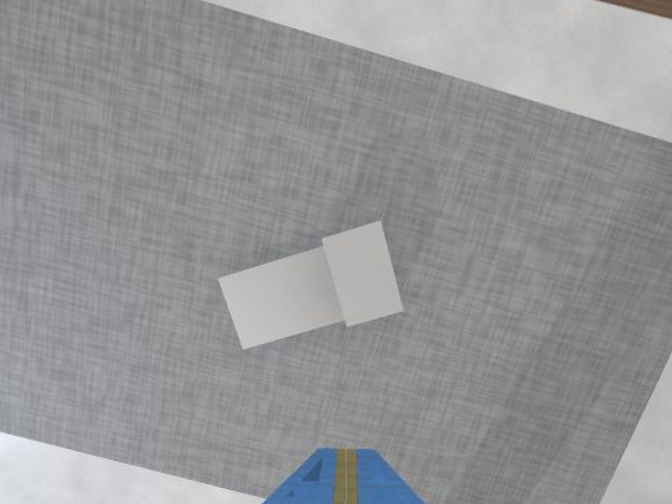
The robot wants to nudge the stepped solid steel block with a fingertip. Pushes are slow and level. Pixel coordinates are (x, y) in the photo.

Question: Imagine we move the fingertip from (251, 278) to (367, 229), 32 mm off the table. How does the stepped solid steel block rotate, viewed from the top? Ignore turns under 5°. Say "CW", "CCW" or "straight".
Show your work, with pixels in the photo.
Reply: In the photo, it goes mostly right.
The center of mass is at (335, 283).
The push's line passes above the center of mass.
Pushing right, above the center of mass, turns it clockwise.
Answer: CW
